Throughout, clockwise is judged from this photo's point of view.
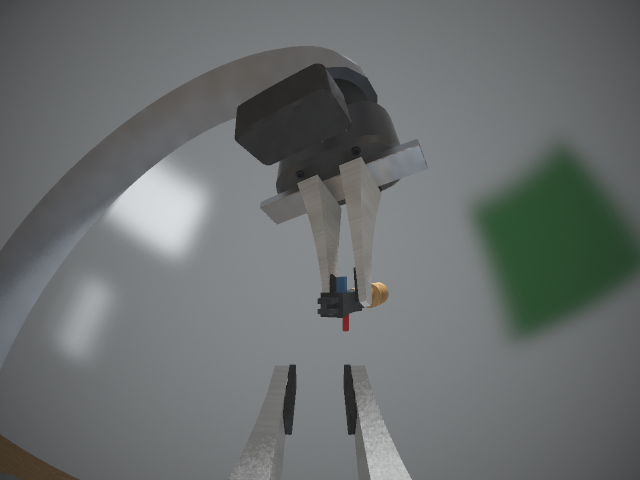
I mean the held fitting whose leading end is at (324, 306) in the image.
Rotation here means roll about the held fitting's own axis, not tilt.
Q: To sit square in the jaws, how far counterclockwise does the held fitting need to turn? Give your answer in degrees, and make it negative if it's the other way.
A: 14.4
